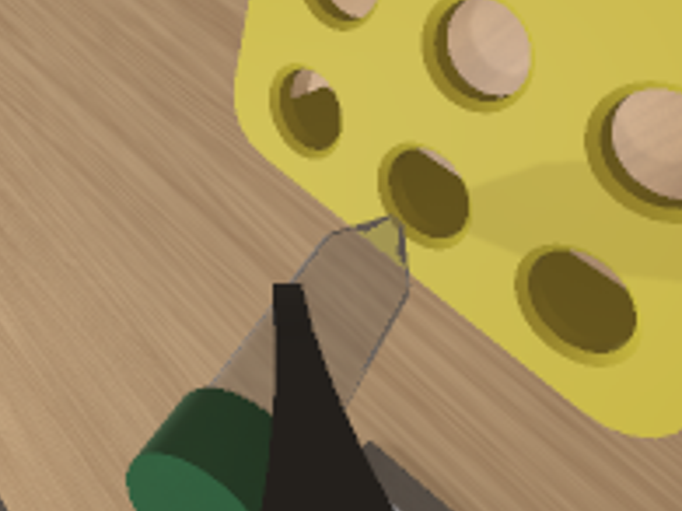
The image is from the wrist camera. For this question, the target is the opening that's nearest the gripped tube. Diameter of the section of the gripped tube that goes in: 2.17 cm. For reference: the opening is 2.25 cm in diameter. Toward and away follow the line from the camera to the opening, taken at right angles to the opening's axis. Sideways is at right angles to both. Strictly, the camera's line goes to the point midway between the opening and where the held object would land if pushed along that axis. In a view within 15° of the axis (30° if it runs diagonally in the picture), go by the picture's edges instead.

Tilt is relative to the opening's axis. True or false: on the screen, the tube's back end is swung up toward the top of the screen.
False

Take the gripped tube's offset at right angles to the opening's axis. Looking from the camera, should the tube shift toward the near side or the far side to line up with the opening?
Near side

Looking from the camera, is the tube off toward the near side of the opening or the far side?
Far side

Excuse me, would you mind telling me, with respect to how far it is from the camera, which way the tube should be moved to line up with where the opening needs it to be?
Nearer the camera

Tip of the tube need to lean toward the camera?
Yes

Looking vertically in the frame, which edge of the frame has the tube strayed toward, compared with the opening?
The bottom edge
